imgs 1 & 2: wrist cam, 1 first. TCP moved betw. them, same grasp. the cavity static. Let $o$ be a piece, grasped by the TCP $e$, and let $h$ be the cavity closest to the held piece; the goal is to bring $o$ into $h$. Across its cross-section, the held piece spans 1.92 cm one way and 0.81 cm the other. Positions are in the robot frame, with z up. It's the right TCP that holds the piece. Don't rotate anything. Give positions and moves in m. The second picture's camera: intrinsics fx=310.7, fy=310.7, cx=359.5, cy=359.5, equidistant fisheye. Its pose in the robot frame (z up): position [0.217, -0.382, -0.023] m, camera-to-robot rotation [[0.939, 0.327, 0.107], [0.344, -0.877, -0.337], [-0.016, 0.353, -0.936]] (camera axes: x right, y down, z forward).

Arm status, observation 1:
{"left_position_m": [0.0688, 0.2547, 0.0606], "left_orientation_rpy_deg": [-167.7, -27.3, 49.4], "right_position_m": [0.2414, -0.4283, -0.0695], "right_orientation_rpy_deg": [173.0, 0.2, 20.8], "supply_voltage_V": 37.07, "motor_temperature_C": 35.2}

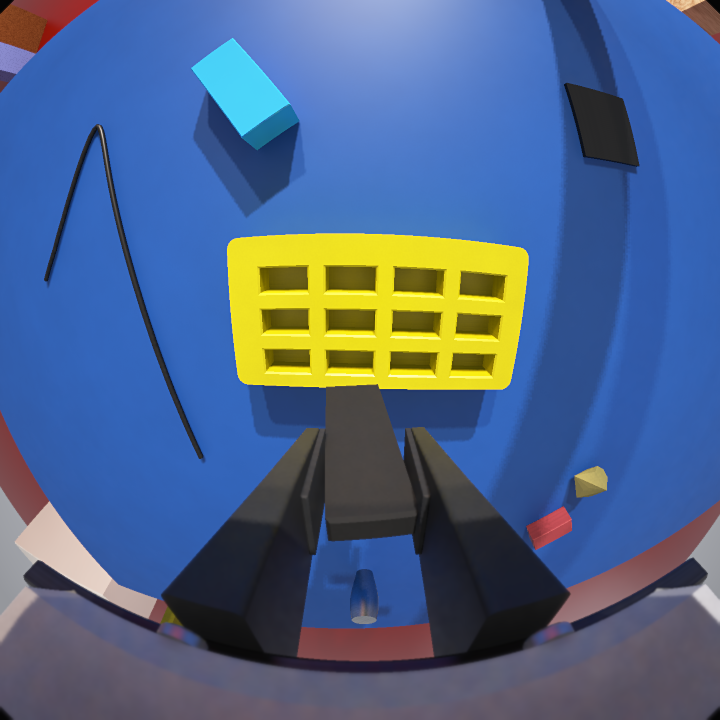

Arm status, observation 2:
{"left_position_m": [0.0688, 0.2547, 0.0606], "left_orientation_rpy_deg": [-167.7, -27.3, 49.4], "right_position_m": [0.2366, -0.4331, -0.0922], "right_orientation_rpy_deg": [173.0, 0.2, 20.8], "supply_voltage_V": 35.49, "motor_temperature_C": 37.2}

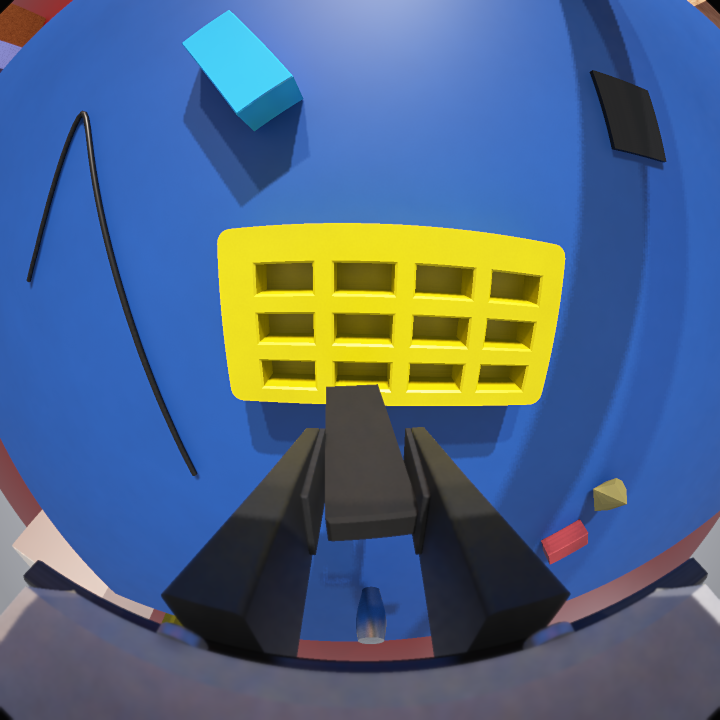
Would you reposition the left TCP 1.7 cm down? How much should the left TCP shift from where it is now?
[0.0000, 0.0000, -0.0170]
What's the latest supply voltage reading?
35.49 V
